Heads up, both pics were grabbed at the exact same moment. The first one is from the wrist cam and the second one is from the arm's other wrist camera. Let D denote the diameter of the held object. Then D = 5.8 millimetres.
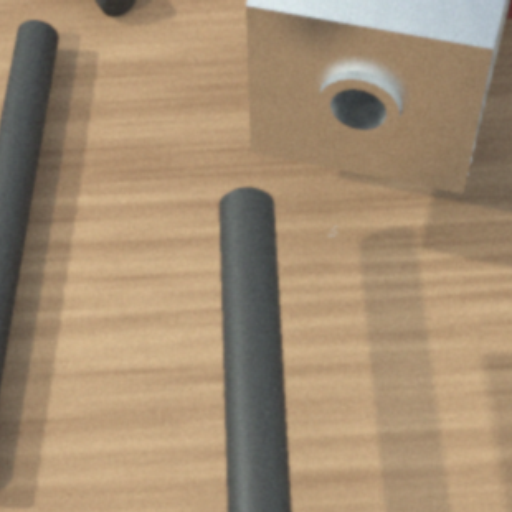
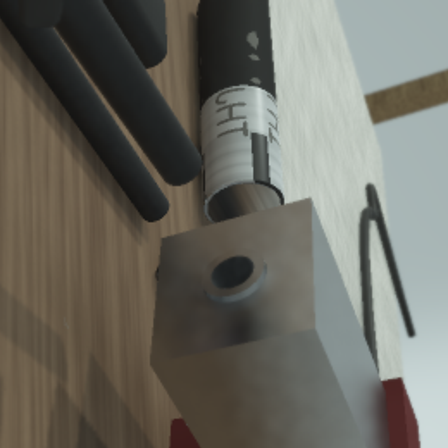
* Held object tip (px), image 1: (246, 202)
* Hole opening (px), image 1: (358, 109)
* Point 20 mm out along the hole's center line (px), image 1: (312, 259)
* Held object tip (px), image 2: (182, 168)
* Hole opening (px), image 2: (232, 272)
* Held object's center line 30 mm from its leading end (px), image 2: (88, 29)
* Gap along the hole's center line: 13 mm
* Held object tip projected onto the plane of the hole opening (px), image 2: (213, 233)
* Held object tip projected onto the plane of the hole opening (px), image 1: (277, 113)

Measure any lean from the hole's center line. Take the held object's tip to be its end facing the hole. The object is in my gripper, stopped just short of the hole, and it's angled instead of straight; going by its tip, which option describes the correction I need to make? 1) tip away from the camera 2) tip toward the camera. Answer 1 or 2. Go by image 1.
2

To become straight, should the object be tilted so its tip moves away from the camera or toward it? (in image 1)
It should be tilted so its tip moves toward the camera.

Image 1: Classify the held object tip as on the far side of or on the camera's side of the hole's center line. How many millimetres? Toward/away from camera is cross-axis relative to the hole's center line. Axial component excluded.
Far side, 5 mm

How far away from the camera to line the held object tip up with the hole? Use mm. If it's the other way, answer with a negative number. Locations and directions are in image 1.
-5

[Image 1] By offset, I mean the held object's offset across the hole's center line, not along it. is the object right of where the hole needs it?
no

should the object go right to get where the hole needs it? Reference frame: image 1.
yes

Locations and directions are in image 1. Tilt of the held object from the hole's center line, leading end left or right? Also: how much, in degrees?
Left, 17°

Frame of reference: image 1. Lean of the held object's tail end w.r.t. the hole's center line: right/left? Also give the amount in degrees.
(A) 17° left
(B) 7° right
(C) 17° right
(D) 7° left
C
